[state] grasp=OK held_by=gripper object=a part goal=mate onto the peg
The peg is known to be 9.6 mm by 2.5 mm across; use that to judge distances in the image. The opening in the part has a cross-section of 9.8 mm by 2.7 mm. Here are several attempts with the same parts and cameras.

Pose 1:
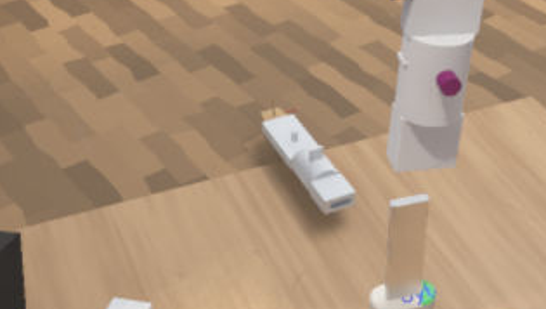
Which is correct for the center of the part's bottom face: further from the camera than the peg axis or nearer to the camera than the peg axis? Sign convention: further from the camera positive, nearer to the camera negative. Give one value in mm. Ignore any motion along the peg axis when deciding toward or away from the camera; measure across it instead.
4.2

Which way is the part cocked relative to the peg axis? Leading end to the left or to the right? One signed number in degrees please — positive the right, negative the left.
-3

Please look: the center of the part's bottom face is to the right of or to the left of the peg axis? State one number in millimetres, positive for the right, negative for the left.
1.9

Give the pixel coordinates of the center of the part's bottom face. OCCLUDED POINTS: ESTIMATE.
(420, 161)

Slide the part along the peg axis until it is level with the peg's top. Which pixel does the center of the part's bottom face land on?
(418, 189)

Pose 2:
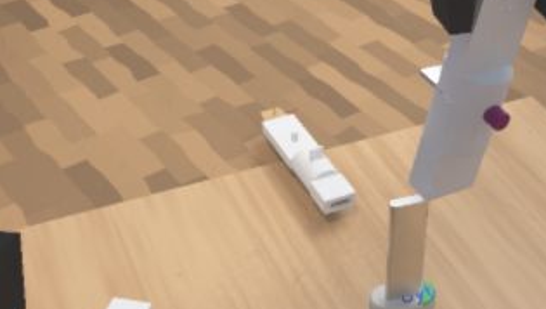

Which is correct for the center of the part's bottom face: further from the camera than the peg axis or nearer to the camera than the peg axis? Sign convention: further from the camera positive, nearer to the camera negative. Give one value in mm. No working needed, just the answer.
3.0

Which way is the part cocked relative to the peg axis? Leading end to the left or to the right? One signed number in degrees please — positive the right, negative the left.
-10

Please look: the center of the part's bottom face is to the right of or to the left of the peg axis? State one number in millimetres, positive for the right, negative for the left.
6.8

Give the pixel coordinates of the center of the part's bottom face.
(440, 185)

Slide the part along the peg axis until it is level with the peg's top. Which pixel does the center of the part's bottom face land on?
(439, 194)

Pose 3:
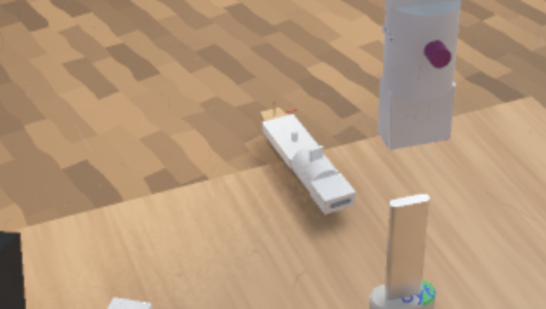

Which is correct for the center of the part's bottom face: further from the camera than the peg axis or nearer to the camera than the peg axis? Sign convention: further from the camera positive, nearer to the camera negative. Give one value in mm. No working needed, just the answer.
0.0

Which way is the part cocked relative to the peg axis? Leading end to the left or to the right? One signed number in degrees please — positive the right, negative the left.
0

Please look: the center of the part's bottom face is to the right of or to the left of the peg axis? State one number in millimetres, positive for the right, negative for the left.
0.0

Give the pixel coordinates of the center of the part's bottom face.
(414, 136)

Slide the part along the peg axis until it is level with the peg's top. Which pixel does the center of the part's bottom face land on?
(409, 200)

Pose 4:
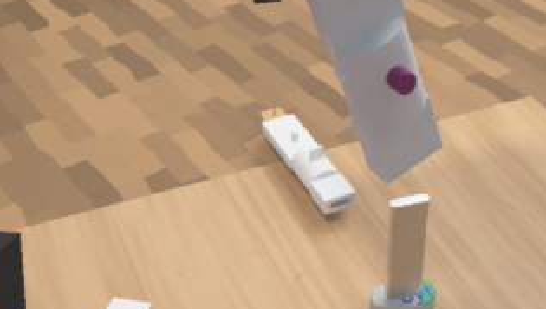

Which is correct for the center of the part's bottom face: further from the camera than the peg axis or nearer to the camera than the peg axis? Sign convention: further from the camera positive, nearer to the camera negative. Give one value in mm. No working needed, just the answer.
-13.1

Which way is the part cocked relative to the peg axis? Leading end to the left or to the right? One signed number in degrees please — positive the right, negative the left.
16

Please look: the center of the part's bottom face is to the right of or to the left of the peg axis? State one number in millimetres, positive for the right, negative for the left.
-1.4

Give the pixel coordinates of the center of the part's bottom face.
(405, 157)

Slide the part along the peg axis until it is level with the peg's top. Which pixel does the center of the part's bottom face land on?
(400, 237)

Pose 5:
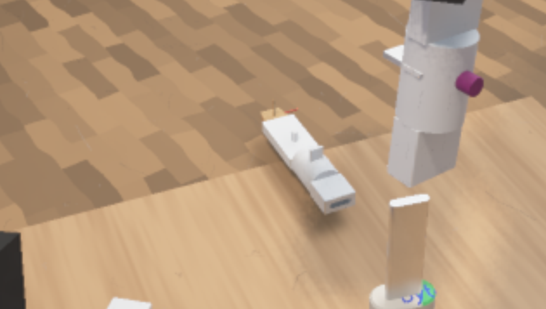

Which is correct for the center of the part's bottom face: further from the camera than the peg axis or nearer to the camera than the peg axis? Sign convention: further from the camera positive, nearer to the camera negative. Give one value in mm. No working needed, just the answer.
-4.1

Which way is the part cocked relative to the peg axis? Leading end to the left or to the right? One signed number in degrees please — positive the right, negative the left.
-4

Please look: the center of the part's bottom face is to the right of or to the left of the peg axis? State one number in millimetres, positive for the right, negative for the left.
2.1

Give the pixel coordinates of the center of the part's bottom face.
(421, 170)

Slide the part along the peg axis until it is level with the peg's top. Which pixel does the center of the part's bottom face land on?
(418, 212)

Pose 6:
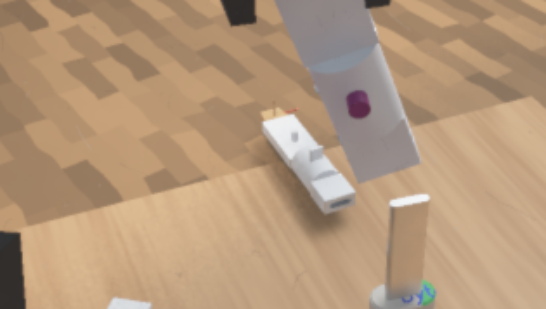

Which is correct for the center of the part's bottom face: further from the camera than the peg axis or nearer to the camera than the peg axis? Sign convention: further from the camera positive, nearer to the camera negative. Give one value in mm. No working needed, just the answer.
-2.8

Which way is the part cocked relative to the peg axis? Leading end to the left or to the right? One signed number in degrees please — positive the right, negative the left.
18

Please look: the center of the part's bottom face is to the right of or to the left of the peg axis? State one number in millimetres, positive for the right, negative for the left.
-5.5

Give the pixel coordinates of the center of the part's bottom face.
(387, 163)

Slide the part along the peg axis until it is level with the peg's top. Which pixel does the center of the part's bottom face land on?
(385, 206)

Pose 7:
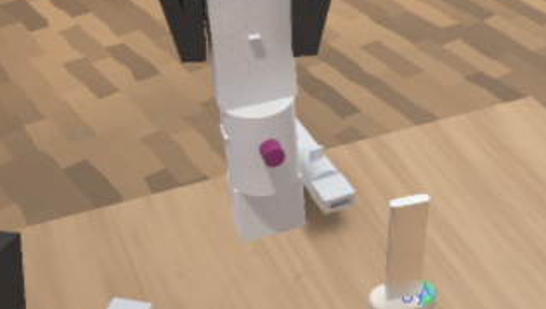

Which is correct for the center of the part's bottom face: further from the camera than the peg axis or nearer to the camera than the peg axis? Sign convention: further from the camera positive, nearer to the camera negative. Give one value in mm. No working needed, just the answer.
-9.6

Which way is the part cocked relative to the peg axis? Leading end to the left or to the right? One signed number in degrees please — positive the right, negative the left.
3

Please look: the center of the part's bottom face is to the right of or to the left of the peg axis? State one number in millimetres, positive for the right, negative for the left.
-31.2

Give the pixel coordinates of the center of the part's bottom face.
(269, 224)

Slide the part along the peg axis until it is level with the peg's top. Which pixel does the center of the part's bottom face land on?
(269, 226)

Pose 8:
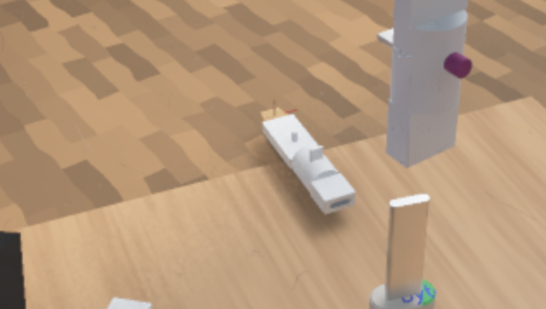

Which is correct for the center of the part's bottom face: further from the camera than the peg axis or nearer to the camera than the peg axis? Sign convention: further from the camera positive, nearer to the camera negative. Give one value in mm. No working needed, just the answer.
0.6

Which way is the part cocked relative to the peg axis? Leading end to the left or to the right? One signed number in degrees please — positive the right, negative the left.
0

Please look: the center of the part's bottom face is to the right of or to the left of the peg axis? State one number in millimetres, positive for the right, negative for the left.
1.7

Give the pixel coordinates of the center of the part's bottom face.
(420, 150)

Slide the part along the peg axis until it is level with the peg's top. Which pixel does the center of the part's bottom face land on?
(416, 199)
